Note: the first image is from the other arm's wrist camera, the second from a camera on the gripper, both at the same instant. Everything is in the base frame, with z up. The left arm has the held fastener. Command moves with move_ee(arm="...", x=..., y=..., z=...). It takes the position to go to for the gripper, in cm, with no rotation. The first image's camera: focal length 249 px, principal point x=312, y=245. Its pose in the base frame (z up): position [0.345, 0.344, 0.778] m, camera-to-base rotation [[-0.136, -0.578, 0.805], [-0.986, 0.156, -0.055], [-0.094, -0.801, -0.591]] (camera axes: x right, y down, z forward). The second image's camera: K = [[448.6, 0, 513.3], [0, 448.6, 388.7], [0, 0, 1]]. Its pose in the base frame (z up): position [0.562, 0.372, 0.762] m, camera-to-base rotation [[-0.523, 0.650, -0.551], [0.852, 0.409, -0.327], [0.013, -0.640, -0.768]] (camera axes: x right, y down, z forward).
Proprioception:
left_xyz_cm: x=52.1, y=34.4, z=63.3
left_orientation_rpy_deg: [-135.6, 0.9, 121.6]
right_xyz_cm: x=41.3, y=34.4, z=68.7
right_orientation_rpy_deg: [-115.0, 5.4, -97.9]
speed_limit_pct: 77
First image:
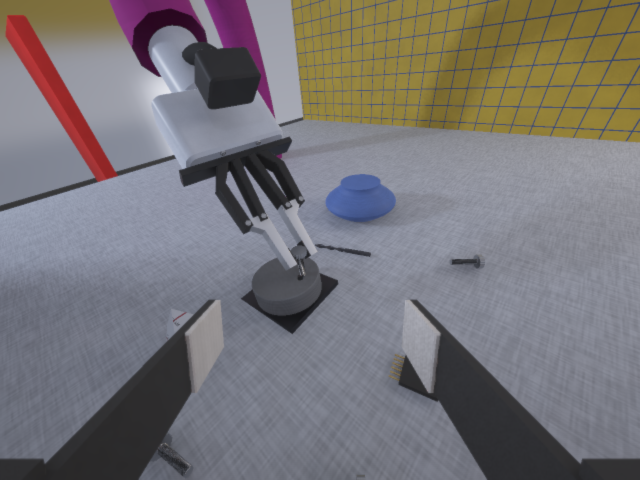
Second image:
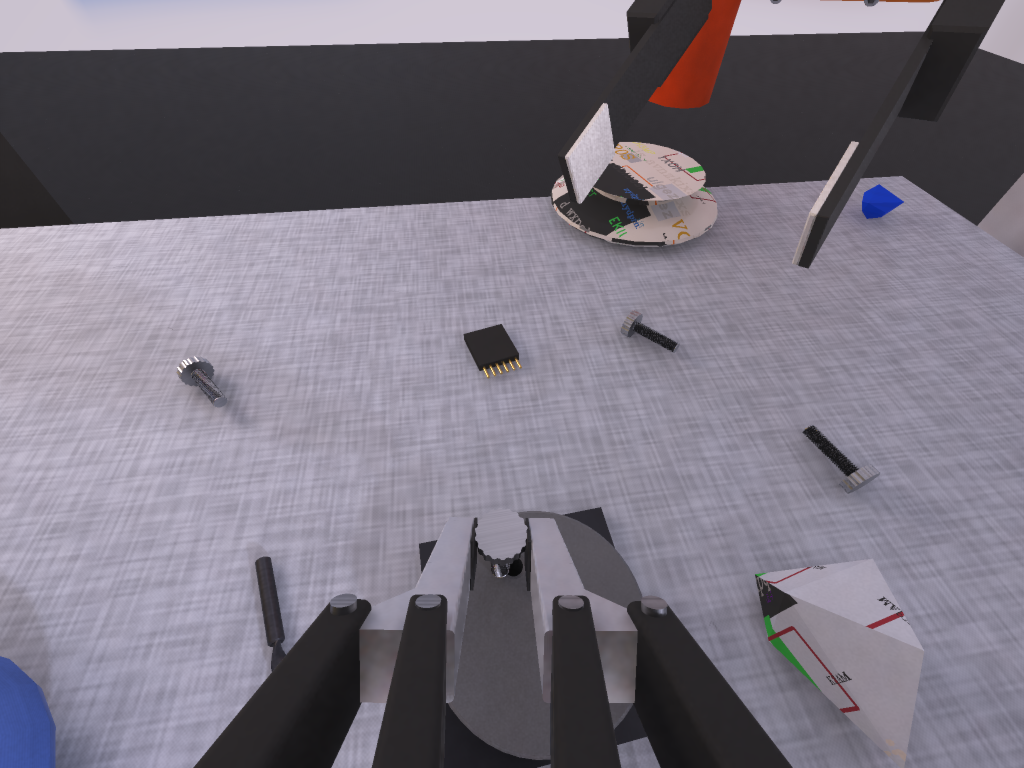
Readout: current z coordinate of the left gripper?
63.3 cm
